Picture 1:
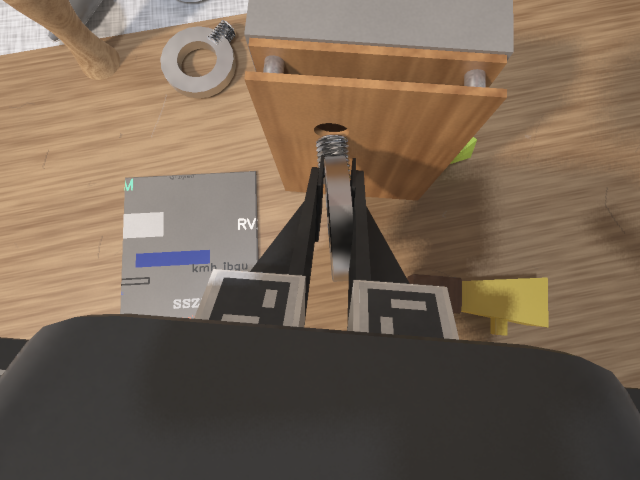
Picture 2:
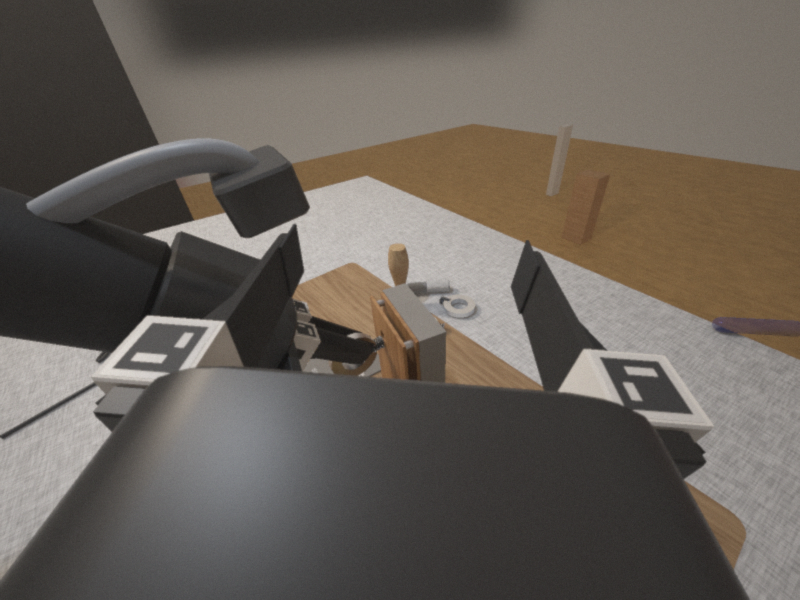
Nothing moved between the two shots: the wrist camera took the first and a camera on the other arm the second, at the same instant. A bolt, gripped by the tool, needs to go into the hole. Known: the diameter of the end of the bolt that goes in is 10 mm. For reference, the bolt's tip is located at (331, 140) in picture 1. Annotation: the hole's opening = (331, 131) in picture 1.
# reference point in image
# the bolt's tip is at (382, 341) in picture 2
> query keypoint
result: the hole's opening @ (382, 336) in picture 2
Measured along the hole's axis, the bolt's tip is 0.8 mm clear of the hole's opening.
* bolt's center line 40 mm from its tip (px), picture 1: (342, 271)

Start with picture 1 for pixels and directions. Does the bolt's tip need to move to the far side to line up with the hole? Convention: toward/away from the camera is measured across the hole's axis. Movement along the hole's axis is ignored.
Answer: no

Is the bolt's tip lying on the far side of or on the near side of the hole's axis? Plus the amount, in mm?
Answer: far side, 4.6 mm
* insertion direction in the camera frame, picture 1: [0.08, -0.98, 0.17]
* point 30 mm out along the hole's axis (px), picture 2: (344, 349)
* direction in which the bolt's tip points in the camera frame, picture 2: [0.84, -0.38, 0.38]
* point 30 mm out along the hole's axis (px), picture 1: (323, 231)
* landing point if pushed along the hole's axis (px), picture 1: (331, 137)
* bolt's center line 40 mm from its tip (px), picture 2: (333, 365)
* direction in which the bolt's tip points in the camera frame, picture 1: [-0.07, -0.99, 0.15]
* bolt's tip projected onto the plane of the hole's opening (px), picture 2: (383, 341)

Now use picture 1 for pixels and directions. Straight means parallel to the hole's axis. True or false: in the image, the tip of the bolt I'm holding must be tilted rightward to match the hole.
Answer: True

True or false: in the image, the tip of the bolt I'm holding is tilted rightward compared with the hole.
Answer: False

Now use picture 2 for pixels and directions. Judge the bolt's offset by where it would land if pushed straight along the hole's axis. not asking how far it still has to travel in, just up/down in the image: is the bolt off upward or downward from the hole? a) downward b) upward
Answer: a

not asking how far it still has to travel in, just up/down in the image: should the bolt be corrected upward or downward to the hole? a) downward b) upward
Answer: b

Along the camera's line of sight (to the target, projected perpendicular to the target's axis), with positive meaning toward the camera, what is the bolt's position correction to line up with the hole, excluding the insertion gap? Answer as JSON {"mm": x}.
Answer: {"mm": 3.1}
